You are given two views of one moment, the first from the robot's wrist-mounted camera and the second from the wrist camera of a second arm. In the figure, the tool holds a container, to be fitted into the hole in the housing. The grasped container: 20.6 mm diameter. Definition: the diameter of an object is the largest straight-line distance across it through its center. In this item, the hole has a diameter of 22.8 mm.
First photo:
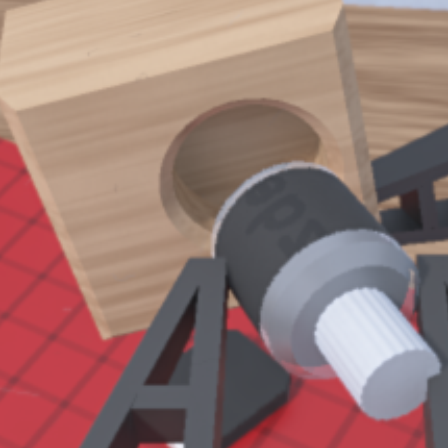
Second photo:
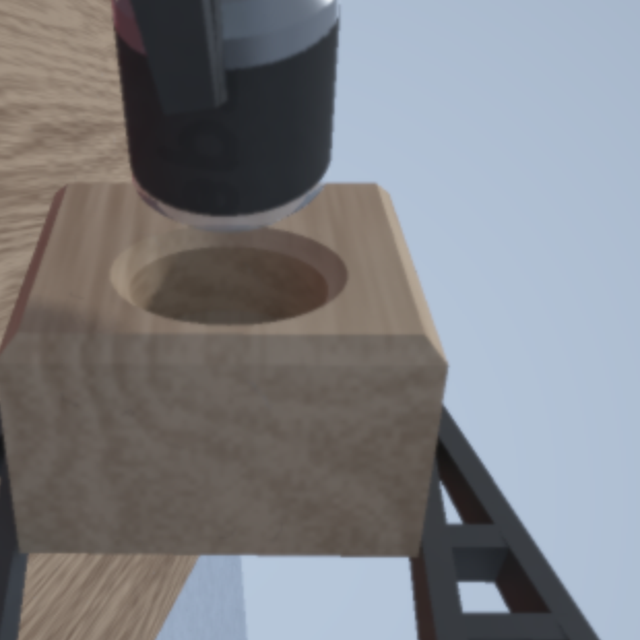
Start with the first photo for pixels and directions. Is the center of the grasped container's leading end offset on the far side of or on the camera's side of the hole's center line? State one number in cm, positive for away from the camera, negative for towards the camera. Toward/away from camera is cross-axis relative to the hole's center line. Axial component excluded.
0.0
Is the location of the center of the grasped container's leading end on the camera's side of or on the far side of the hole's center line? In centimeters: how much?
0.0 cm
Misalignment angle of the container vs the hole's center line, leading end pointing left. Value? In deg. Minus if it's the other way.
16
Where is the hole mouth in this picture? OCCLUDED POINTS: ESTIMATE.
x=252, y=182
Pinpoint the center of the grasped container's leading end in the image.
x=276, y=222
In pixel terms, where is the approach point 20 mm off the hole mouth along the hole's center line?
x=269, y=267
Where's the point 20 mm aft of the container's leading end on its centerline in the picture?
x=340, y=306
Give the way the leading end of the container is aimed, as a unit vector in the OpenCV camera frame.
[-0.39, -0.61, 0.69]
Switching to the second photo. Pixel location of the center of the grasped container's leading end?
x=230, y=181
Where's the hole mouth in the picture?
x=228, y=270
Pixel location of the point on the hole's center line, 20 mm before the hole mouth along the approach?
x=231, y=87
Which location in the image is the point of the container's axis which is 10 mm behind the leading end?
x=228, y=95
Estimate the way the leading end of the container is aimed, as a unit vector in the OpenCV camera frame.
[0.06, 0.60, 0.80]
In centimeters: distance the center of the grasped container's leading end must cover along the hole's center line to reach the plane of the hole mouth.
1.1 cm
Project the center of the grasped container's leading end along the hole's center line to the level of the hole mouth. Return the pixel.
x=229, y=278
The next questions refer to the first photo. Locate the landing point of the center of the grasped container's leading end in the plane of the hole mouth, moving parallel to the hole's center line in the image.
x=266, y=178
